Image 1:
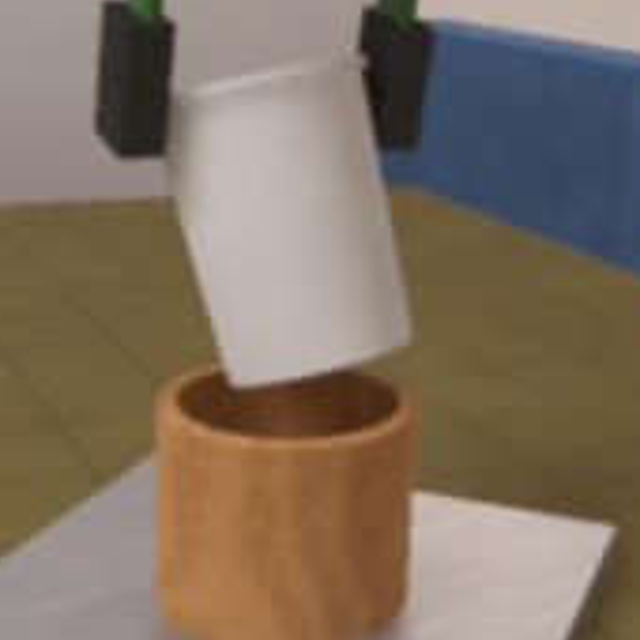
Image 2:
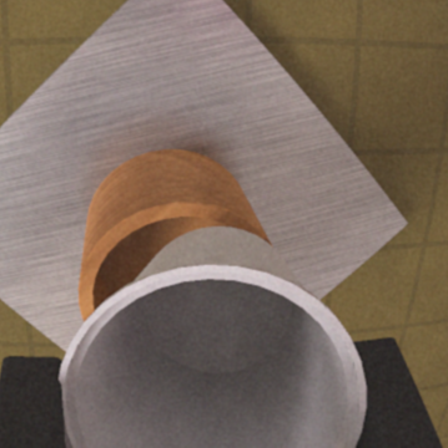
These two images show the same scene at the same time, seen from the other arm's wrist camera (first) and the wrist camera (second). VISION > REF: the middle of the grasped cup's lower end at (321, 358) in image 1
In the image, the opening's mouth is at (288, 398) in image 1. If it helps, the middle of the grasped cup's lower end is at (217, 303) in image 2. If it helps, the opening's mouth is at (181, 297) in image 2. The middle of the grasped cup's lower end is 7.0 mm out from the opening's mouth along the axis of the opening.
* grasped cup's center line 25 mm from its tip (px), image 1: (292, 241)
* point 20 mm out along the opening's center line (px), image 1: (292, 304)
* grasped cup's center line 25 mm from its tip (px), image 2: (215, 339)
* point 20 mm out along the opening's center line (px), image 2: (190, 343)
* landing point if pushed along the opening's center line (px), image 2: (213, 288)
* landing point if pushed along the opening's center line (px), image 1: (320, 390)
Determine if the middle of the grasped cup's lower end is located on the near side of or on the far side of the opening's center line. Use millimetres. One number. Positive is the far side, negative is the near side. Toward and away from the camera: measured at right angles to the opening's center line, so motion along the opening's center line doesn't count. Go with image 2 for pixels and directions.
-0.3
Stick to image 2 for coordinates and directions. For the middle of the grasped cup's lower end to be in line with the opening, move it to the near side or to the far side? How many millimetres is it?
0.3 mm to the far side
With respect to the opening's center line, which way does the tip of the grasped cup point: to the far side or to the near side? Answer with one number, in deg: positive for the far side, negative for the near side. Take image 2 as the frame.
18
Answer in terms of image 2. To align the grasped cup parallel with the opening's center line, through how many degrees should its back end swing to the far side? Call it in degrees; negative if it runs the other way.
18
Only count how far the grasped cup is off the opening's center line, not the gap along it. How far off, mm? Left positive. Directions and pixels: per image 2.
-8.3 mm
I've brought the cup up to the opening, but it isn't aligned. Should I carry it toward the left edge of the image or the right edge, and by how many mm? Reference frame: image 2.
The left edge, 8.3 mm
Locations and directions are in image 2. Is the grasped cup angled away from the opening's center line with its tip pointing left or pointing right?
right
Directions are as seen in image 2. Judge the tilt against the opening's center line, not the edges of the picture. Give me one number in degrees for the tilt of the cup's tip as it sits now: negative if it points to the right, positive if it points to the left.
-6°
